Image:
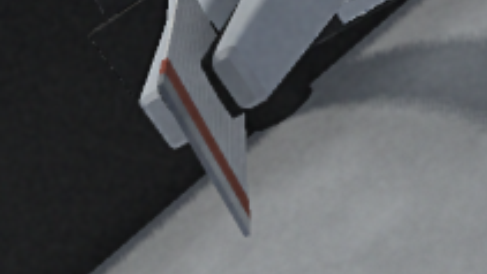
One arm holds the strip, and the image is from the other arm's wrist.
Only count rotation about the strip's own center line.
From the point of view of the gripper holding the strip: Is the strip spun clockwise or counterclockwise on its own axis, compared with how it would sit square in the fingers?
Counterclockwise
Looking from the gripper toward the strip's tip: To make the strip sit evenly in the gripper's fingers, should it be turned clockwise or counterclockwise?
Clockwise
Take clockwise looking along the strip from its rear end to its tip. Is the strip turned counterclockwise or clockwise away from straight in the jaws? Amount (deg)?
Counterclockwise, 8°
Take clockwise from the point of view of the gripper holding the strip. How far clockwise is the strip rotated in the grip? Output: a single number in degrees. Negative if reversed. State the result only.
-8
